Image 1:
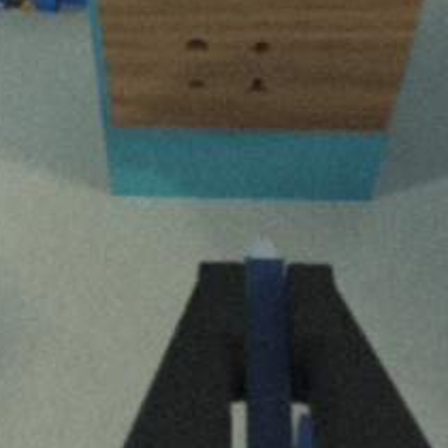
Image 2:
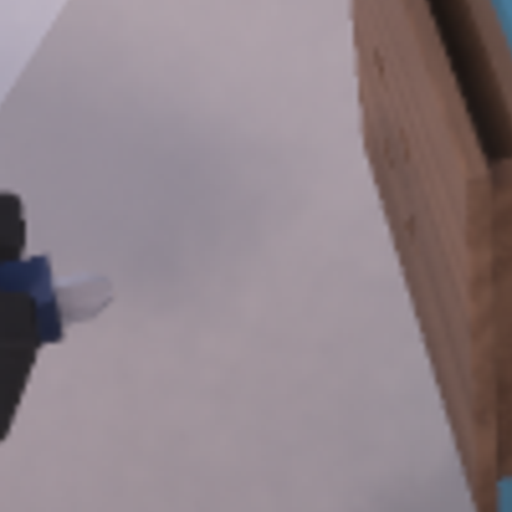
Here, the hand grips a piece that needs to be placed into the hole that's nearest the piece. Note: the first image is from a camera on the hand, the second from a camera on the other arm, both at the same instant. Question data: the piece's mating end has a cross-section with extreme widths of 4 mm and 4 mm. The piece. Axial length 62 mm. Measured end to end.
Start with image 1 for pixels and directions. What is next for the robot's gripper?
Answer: It's lined up and straight, so push it straight in.
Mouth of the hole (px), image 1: [257, 86]
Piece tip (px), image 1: [262, 234]
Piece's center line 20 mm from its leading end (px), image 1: [266, 358]
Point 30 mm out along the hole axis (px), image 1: [262, 234]
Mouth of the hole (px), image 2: [411, 228]
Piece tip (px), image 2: [112, 286]
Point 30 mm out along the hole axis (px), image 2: [112, 286]
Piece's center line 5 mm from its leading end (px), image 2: [61, 296]
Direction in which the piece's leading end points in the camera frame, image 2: [0.97, -0.19, 0.18]
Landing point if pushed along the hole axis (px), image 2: [411, 228]
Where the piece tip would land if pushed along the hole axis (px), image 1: [257, 86]
